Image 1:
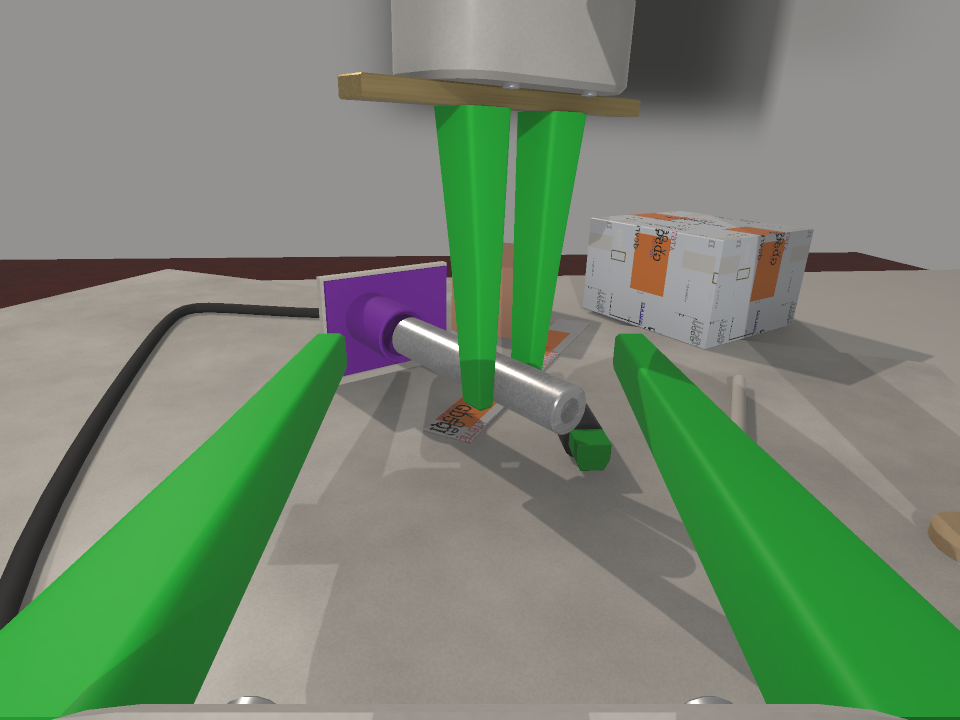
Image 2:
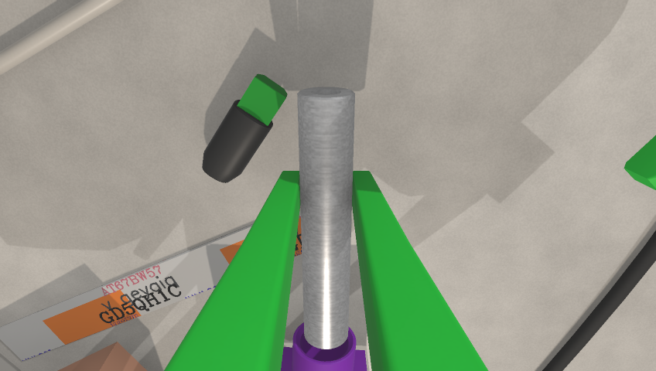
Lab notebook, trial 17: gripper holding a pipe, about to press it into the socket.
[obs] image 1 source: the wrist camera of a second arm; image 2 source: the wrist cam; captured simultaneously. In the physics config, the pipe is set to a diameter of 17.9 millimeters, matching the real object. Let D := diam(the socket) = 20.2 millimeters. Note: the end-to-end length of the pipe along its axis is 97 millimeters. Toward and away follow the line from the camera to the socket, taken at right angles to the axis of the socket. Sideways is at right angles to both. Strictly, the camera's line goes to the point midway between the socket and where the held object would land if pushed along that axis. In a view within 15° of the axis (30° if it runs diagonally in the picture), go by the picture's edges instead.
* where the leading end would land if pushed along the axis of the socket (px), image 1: (403, 333)
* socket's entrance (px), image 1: (404, 336)
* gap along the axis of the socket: 4.7 mm
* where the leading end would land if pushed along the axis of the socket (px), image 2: (325, 341)
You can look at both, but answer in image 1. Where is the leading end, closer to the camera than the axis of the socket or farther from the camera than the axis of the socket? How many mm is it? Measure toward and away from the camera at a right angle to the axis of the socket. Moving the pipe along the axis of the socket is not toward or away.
1.1 mm closer
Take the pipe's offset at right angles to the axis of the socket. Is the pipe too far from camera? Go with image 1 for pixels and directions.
No
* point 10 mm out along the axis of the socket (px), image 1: (415, 342)
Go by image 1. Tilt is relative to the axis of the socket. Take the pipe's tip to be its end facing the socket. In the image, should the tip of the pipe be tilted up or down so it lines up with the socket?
up
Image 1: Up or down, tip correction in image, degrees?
Up 2°
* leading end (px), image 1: (409, 336)
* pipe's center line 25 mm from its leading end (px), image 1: (442, 351)
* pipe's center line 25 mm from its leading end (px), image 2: (326, 281)
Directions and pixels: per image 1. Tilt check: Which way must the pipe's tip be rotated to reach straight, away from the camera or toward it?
The tip must be rotated 2° away from the camera.
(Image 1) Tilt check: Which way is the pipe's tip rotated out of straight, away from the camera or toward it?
The tip is rotated 2° toward the camera.
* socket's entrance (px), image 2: (324, 338)
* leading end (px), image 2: (326, 332)
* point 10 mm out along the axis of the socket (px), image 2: (325, 319)
